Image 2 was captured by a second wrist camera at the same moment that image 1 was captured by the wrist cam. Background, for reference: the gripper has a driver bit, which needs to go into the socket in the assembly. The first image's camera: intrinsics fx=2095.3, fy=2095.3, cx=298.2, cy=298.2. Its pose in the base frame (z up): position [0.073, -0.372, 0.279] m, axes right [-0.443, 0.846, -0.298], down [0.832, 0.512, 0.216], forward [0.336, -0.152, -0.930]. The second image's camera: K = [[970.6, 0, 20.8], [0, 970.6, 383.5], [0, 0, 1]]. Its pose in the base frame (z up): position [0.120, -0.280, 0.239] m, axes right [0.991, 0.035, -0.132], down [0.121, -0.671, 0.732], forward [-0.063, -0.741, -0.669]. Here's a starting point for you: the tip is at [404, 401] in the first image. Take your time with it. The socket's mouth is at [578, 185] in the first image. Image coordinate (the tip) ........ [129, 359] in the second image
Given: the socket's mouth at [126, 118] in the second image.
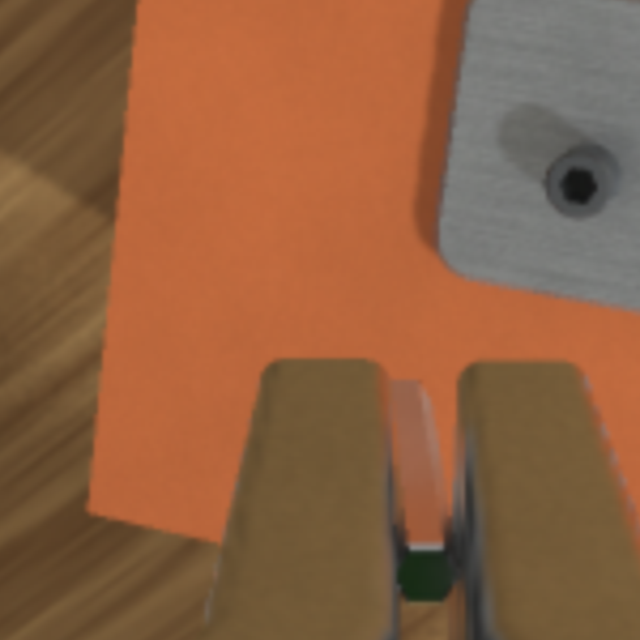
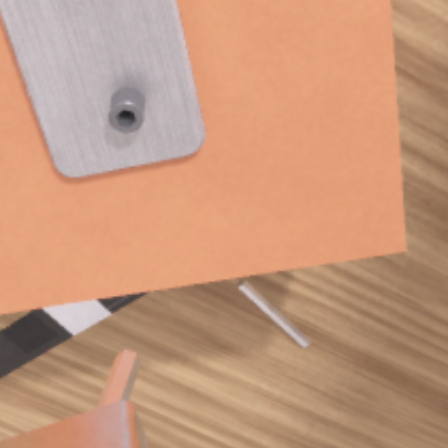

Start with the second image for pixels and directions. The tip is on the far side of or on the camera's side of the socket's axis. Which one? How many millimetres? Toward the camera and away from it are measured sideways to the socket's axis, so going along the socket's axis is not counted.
camera's side, 1 mm
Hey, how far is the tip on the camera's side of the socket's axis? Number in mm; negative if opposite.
1
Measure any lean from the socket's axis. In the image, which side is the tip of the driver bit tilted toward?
Right
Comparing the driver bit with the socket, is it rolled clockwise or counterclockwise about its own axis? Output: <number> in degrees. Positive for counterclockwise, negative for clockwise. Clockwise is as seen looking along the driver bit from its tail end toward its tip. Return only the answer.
7.2
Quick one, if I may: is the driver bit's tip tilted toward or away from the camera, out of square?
Away
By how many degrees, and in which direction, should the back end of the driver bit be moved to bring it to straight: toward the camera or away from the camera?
13.9°, away from the camera
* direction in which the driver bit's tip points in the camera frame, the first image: [0.02, -0.19, 0.98]
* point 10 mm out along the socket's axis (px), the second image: [122, 147]
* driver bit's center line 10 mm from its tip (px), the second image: [115, 395]
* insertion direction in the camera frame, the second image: [0.13, -0.73, 0.67]
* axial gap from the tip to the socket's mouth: 68 mm
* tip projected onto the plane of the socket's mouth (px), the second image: [148, 114]
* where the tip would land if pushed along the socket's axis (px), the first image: [570, 228]
